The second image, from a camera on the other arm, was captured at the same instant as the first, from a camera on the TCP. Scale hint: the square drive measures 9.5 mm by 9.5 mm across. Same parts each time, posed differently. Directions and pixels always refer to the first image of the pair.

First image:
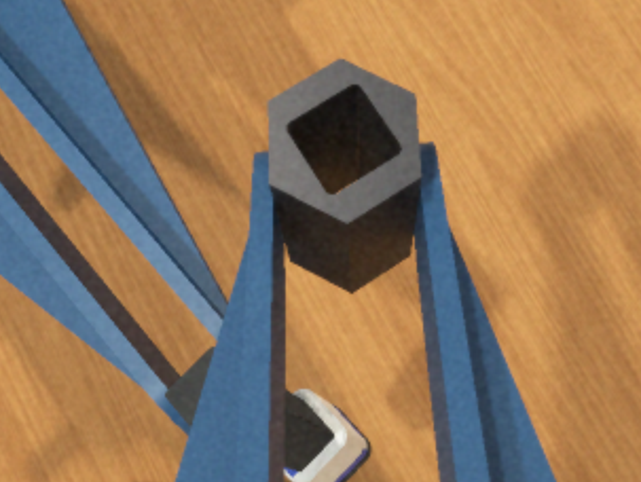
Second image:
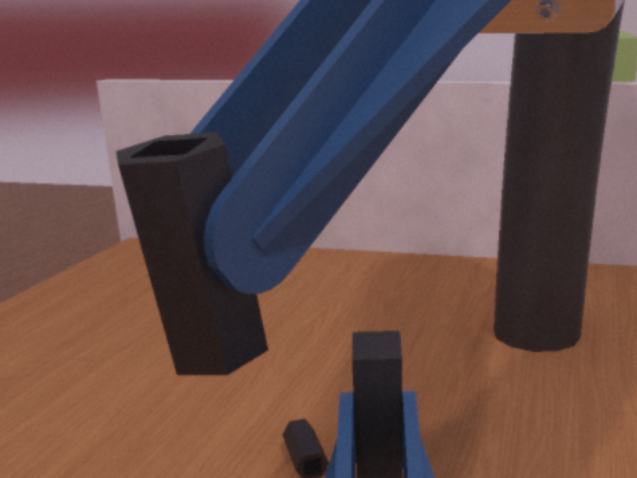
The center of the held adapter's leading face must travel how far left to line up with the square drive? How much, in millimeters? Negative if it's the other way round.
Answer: 19.2
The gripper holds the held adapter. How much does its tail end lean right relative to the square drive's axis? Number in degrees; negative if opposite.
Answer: 7
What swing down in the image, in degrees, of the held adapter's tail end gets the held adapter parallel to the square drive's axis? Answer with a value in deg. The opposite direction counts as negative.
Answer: 0
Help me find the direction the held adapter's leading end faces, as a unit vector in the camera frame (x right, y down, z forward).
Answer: [0.00, 0.43, 0.90]

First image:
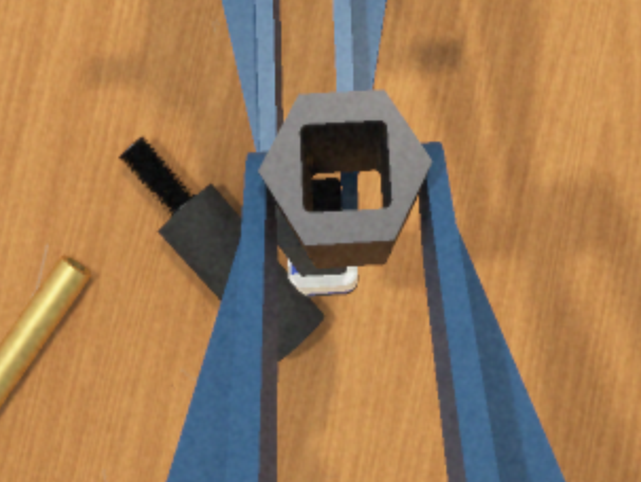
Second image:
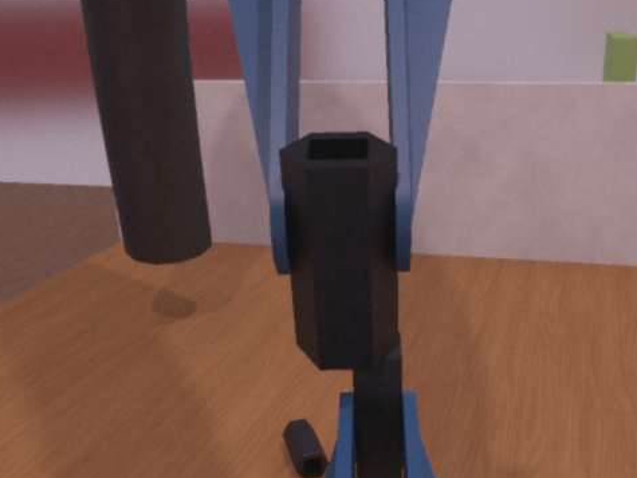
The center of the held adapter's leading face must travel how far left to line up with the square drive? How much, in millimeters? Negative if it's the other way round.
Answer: 5.6
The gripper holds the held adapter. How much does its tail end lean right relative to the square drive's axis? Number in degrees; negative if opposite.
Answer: 0
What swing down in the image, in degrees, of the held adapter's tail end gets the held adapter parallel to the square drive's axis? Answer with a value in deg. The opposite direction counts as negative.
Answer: 0
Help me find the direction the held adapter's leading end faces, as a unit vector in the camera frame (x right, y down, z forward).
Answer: [-0.01, 0.29, 0.96]

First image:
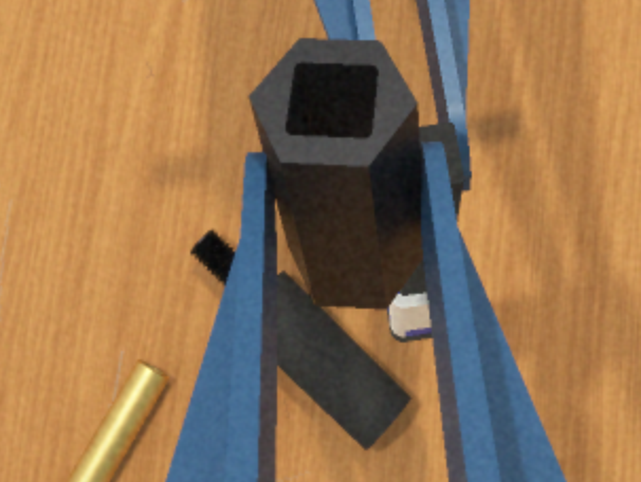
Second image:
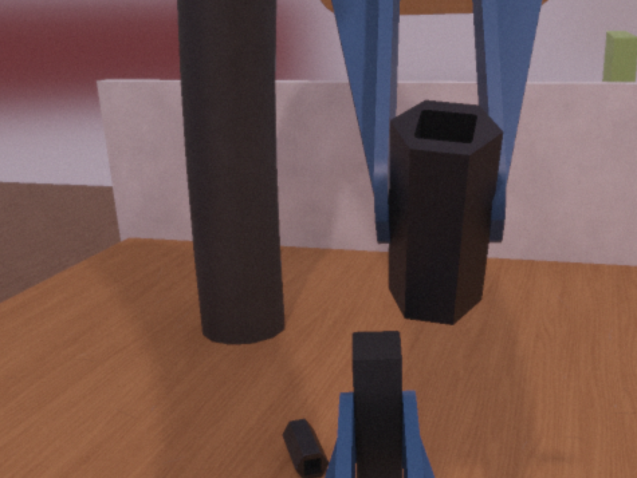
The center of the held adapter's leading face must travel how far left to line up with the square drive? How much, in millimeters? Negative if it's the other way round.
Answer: -10.5
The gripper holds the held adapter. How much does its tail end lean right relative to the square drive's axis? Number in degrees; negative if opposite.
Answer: -2
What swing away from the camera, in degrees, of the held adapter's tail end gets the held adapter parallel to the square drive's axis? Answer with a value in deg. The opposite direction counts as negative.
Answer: -11
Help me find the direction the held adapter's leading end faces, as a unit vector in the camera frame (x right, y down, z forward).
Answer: [0.06, 0.62, 0.78]

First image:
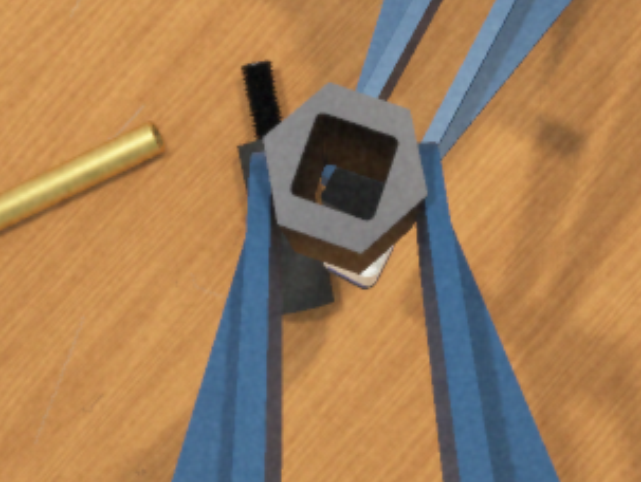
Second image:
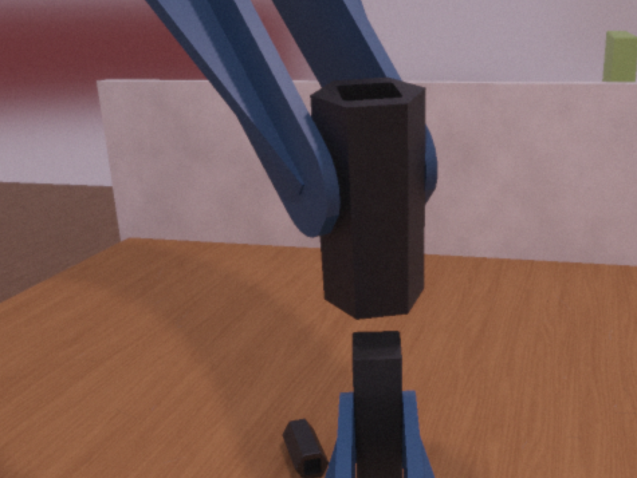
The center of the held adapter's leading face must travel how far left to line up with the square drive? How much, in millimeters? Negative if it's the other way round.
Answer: -2.1
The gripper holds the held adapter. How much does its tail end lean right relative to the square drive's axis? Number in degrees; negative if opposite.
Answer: 0
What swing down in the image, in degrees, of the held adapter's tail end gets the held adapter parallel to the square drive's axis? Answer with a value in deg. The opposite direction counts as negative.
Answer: -1
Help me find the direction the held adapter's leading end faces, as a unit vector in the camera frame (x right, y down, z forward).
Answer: [-0.01, 0.29, 0.96]
